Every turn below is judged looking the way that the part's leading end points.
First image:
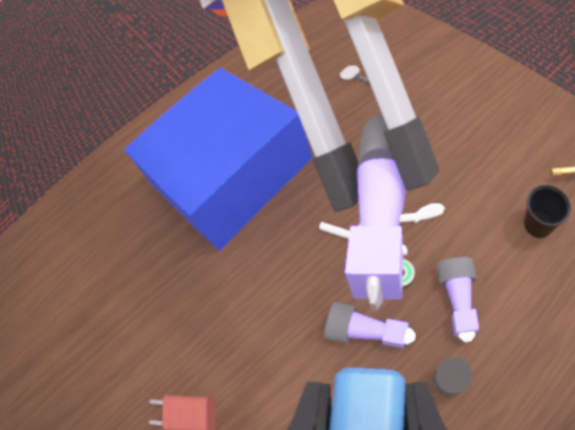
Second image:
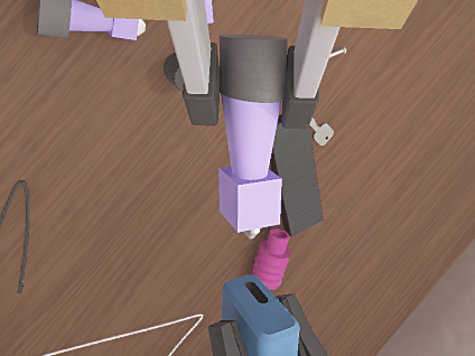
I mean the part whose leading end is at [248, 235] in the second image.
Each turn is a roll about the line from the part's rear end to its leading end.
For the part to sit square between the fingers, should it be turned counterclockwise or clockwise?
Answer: Clockwise
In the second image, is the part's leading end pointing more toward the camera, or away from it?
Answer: Away
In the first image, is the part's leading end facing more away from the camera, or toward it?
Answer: Toward
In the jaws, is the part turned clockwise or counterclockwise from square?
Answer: Counterclockwise
